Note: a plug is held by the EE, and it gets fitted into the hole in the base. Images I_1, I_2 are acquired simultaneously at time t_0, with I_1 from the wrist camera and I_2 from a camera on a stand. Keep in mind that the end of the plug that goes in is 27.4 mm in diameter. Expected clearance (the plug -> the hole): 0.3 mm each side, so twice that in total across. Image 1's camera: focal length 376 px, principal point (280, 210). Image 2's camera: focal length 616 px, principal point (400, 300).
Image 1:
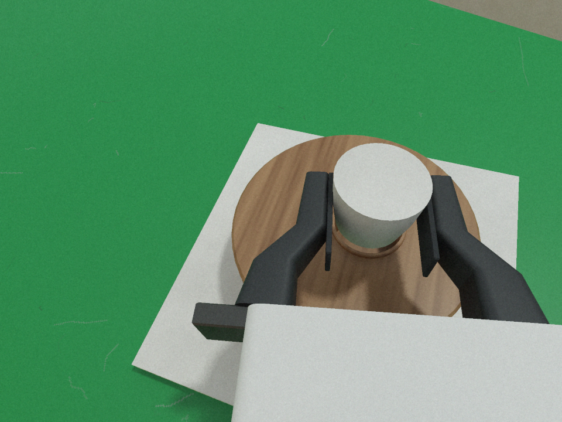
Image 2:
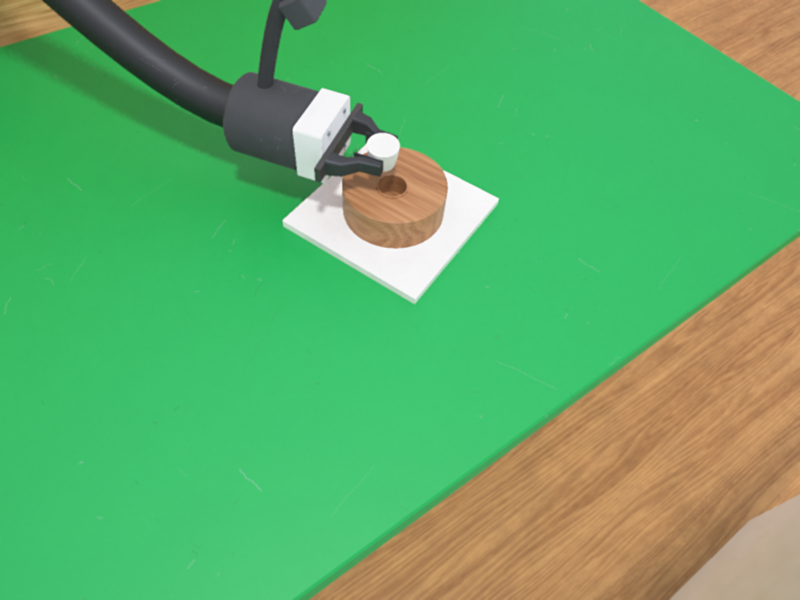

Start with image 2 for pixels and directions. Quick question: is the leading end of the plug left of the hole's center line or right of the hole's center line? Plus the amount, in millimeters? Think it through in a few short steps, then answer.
Leading end at (382, 162), hole at (392, 185)
Gap along the axis ≈ 22.2 mm
Pushed straight in, it lands at (381, 179)
Its miss has a component of 10.7 px left
Scale that way ≈ 1.05 px/mm
Offset = 10.7 / 1.05 = 10.2 mm
=> 10.2 mm left
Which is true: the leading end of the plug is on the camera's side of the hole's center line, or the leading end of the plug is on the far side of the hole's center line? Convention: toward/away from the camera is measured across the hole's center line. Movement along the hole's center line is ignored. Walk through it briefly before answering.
Image 2: leading end at (382, 162), hole at (392, 185)
Image 1: leading end at (368, 218), hole at (368, 222)
Let g be the gap along the axis, d the offset away from image 2's camera, and s the offset to the right in image 2
s ≈ -10.2 mm
In image 2 it looks 20.4 mm out along the axis: 0.71 g + 0.71 d + 0.01 s = 20.4
In image 1 it looks 1.3 mm out along the axis: 0.53 g - 0.45 d + 0.72 s = 1.3
Solving: g = 22.1 mm, d = 6.8 mm
=> far side
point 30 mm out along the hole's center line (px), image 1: (379, 177)
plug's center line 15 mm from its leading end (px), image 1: (377, 193)
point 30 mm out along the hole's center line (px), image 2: (393, 161)
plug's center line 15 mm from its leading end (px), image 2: (383, 150)
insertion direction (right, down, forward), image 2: [-0.06, 0.57, 0.82]
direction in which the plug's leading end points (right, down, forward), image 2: [-0.05, 0.51, 0.86]
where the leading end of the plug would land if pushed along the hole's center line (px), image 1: (361, 248)
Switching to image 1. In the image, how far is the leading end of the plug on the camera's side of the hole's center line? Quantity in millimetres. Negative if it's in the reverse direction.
12.3
